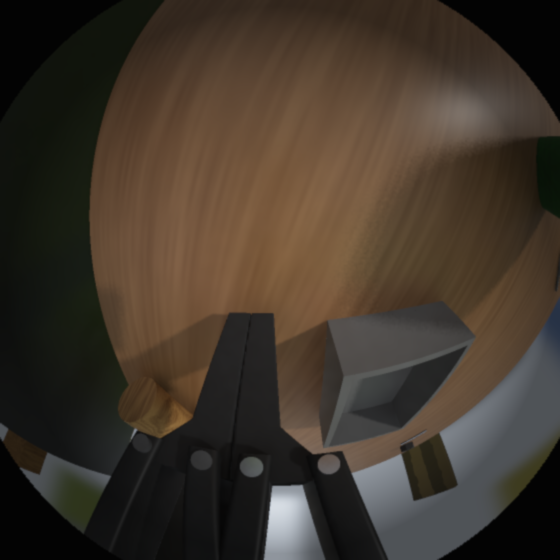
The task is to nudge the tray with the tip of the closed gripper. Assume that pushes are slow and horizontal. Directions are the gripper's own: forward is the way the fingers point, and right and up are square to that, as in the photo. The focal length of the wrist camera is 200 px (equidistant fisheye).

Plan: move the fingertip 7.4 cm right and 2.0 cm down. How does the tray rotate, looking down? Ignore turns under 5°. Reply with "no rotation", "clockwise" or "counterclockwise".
clockwise

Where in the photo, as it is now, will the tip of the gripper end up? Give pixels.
[395, 352]

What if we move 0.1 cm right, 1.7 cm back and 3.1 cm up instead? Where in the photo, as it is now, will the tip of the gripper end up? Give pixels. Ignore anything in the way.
[242, 289]

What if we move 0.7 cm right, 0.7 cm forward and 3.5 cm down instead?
[271, 368]

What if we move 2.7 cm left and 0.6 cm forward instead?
[197, 320]

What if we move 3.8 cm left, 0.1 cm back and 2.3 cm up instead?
[156, 284]
